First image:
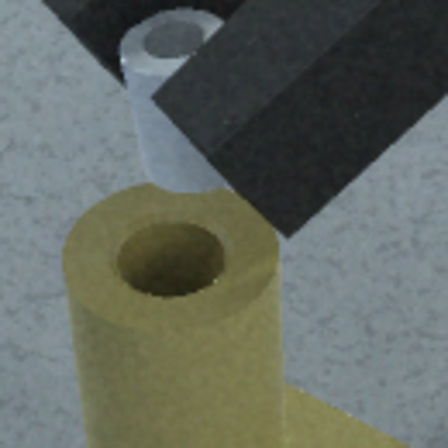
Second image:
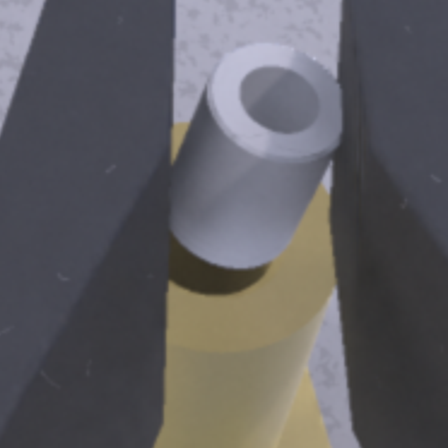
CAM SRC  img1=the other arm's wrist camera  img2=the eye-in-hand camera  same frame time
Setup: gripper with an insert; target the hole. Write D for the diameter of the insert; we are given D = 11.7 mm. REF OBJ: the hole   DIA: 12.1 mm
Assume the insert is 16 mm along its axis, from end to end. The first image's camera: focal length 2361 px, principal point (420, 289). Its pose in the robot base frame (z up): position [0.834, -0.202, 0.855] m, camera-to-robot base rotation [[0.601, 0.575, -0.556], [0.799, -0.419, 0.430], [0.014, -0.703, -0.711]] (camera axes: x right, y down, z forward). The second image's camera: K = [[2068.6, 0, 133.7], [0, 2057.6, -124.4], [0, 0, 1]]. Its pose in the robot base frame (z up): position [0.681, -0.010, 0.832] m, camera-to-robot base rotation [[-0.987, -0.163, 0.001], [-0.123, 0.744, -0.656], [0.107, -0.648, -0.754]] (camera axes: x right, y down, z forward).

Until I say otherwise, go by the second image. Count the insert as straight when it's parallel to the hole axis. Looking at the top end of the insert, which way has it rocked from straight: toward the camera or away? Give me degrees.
Away from the camera, 4°

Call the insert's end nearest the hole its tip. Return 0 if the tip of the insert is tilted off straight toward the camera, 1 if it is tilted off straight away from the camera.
0

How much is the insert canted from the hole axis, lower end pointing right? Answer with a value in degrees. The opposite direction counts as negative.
-6

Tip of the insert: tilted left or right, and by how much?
Left by 6°

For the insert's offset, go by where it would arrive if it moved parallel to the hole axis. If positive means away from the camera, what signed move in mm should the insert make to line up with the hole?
+4.4 mm

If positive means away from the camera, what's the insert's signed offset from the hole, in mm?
-4.4 mm
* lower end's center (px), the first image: (197, 158)
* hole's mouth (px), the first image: (170, 253)
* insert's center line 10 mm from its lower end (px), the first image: (182, 85)
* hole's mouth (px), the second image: (211, 232)
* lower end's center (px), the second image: (229, 208)
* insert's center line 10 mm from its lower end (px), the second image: (260, 141)
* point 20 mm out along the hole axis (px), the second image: (244, 108)
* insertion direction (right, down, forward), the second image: [-0.11, 0.65, 0.75]
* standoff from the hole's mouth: 11.5 mm
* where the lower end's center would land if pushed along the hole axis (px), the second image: (210, 275)
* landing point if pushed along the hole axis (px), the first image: (202, 234)

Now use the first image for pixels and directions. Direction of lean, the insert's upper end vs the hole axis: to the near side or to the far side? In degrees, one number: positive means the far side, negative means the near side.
4
